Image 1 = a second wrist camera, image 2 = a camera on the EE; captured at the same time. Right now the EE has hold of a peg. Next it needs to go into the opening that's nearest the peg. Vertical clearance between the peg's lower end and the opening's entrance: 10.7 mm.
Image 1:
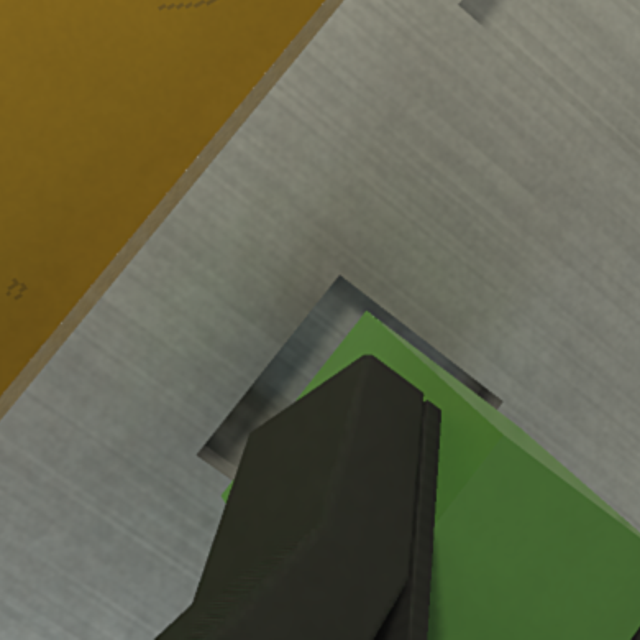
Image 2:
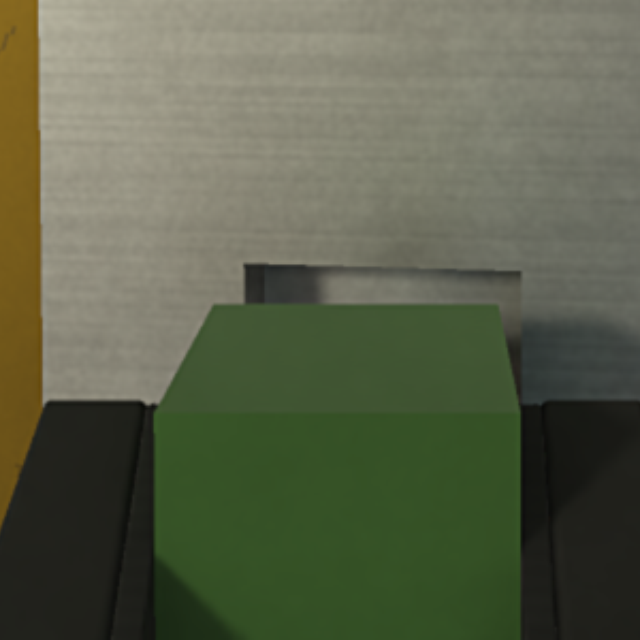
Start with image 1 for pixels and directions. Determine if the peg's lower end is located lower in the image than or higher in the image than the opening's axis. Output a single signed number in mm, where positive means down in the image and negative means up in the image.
0

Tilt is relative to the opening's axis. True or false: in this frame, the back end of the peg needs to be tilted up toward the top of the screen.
True

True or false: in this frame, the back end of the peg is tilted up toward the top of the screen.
False

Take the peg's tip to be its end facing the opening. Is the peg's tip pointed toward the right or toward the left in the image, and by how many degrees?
Toward the left, 7°

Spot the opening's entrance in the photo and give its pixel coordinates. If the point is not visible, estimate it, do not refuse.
(354, 427)

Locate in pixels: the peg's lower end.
(376, 459)

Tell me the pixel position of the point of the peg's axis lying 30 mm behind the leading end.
(505, 610)

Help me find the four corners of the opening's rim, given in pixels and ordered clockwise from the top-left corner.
(339, 274), (503, 401), (369, 576), (195, 455)

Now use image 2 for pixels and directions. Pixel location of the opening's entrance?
(381, 406)

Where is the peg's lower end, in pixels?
(356, 444)

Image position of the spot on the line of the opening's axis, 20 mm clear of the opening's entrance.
(330, 482)

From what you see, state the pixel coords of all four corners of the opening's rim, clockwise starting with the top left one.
(243, 263), (522, 271), (521, 552), (245, 538)

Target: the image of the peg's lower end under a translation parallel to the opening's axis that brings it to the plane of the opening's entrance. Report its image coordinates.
(381, 406)

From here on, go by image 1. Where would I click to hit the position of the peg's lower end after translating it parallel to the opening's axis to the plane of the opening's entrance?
(354, 427)
